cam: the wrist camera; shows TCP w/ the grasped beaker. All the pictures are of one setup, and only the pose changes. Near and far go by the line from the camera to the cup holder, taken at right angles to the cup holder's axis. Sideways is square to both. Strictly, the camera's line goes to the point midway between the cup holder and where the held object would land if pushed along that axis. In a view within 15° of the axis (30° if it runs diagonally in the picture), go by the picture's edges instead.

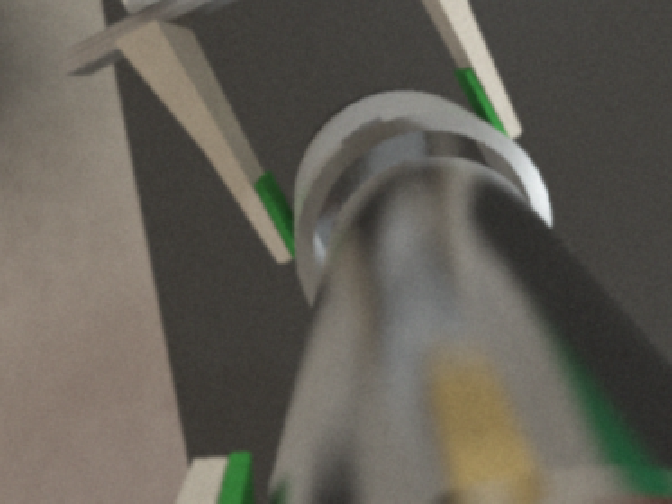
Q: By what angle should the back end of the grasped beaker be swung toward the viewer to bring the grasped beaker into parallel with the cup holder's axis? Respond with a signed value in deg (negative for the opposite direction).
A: 3

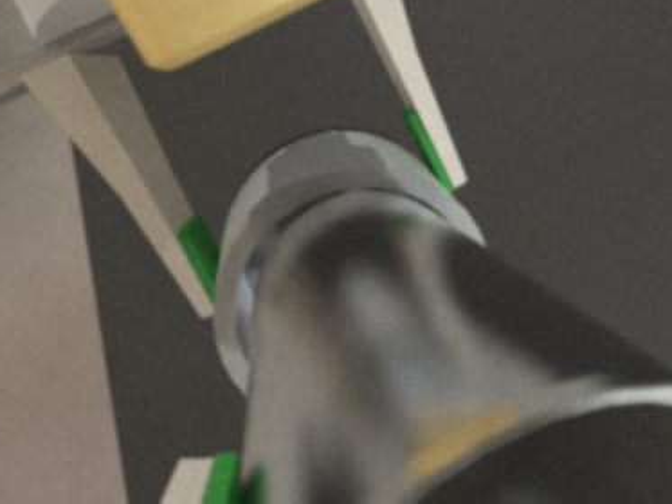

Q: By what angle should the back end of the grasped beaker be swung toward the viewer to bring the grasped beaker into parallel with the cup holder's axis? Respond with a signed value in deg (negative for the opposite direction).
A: -2

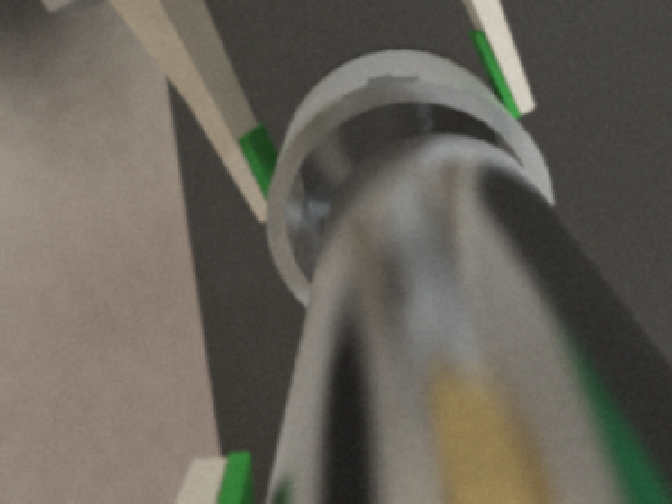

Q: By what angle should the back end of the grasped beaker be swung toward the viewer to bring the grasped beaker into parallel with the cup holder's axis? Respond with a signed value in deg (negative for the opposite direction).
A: 6
